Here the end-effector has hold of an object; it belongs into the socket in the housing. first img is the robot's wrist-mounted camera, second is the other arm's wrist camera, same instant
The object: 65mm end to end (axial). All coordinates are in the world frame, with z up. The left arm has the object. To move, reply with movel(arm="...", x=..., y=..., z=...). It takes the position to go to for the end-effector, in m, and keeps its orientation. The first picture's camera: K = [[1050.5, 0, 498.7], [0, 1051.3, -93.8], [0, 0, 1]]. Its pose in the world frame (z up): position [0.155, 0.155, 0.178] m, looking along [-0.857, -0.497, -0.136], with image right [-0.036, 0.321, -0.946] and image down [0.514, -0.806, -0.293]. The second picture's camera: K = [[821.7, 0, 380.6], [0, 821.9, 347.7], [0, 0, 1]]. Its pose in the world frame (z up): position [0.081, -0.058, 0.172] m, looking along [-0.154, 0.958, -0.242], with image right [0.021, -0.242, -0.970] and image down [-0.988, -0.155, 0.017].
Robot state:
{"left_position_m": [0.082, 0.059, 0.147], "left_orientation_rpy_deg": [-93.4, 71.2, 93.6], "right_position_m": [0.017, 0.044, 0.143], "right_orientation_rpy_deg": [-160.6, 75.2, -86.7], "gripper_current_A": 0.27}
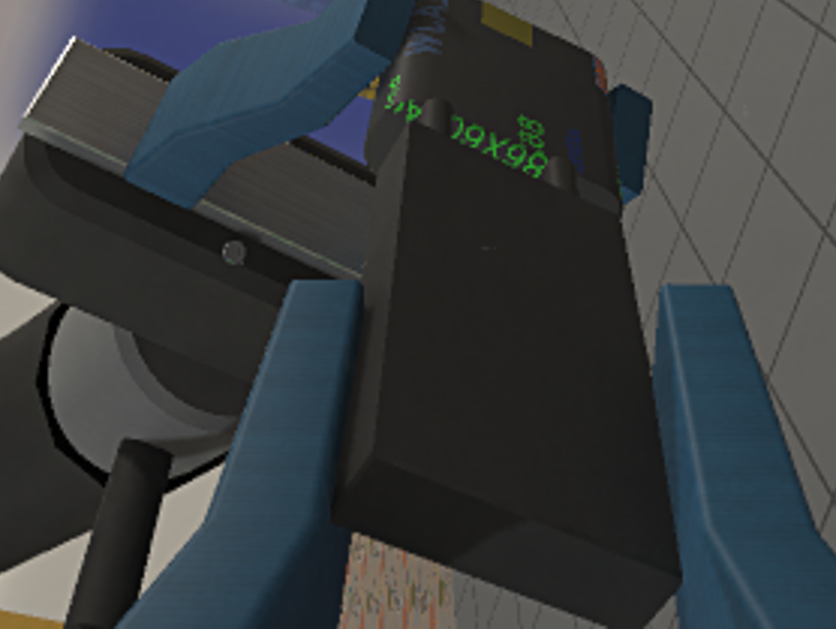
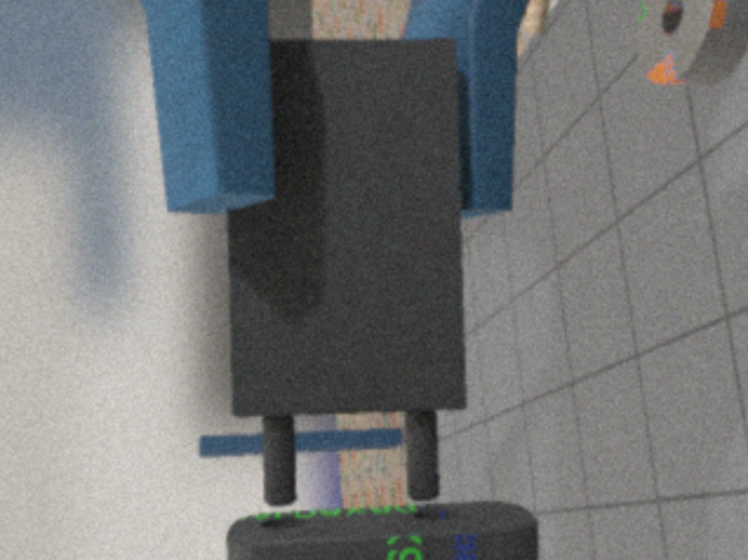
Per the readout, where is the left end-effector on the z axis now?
0.147
